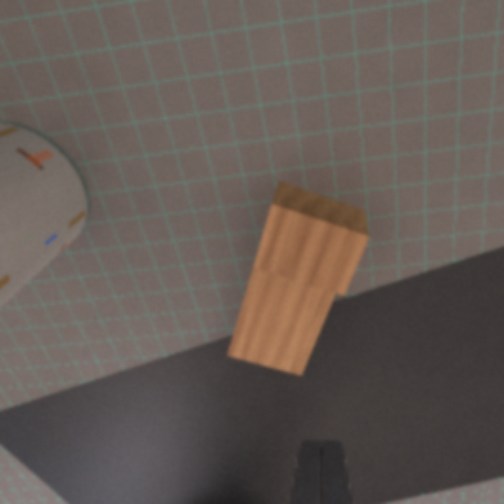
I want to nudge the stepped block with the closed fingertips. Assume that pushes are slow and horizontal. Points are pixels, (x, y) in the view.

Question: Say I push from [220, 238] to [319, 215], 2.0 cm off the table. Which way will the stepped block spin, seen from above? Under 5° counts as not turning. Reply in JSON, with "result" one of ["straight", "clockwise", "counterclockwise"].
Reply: {"result": "clockwise"}
